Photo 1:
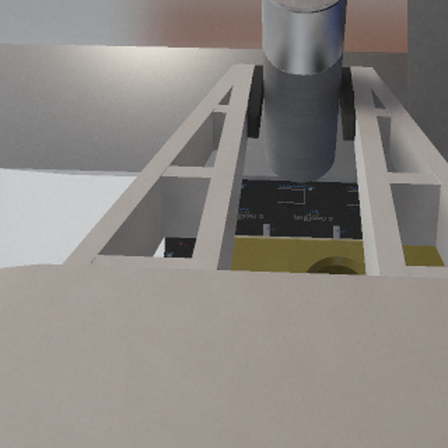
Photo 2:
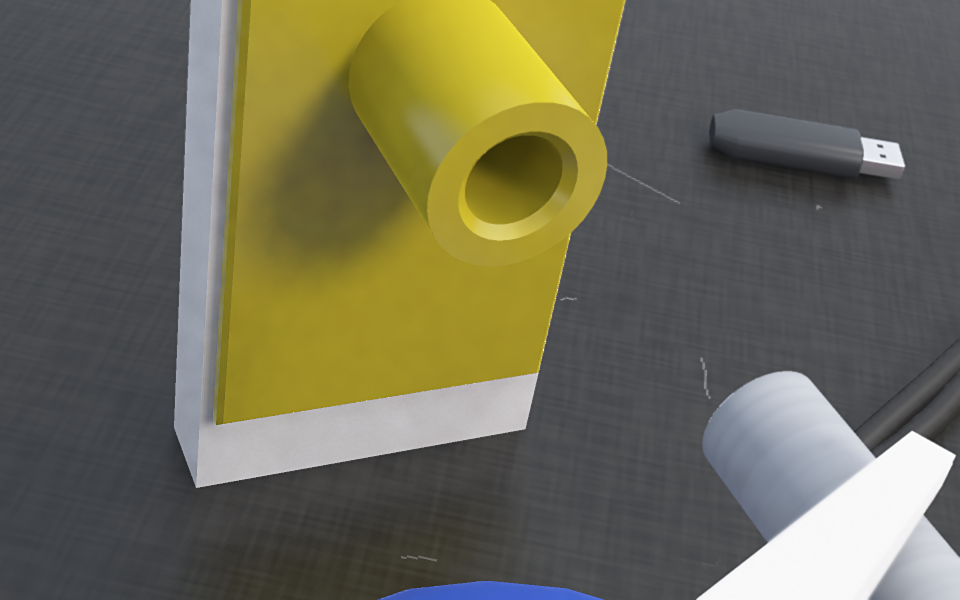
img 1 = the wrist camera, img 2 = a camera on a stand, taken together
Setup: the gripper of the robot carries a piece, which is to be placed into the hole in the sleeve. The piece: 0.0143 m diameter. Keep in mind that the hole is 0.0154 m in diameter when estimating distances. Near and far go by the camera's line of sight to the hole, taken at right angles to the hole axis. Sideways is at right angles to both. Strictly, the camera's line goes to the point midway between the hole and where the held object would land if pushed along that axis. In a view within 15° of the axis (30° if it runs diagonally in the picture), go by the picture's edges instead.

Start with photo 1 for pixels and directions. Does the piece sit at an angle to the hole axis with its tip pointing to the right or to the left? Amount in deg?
0.2° left
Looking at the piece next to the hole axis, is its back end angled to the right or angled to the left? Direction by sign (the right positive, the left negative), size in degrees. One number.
+0.2
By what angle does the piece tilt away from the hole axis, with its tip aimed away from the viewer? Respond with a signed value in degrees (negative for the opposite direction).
-0.5
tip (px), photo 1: (300, 153)
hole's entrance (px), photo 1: (338, 290)
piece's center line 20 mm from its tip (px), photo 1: (301, 93)
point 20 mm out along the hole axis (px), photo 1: (341, 252)
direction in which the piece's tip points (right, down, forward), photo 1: [0.02, 0.67, 0.75]
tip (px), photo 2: (757, 418)
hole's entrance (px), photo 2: (518, 187)
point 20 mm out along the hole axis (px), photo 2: (578, 270)
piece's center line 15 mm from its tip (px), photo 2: (832, 514)
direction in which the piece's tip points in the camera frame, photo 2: [-0.39, -0.61, 0.69]
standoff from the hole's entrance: 61.5 mm
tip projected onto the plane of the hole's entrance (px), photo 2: (530, 125)
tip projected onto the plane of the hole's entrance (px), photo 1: (297, 288)
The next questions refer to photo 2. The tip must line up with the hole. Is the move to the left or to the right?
left
